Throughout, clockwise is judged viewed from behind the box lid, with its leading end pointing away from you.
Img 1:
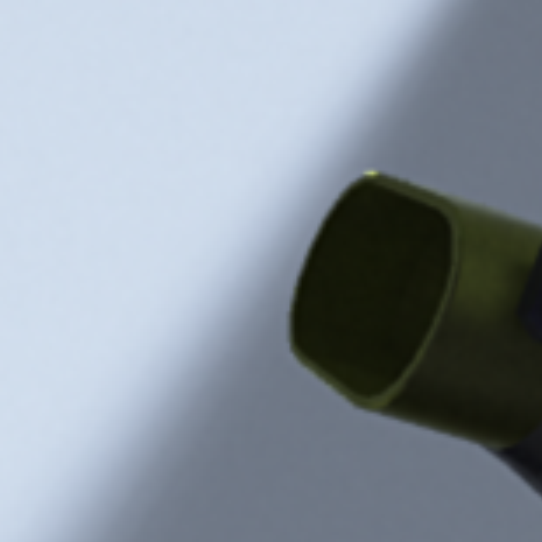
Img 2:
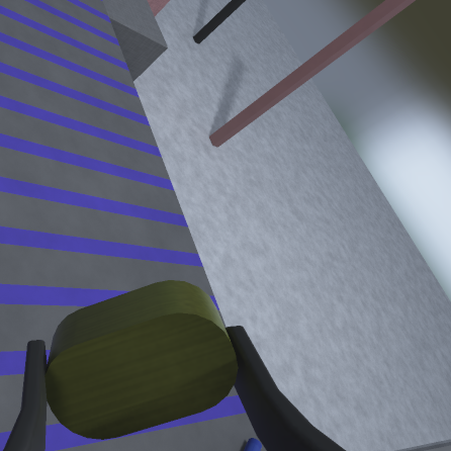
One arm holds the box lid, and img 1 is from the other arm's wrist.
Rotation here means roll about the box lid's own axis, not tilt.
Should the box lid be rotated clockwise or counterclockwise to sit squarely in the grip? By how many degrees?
clockwise, 19.1 deg

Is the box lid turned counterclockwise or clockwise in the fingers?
counterclockwise

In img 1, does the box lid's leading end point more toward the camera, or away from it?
toward
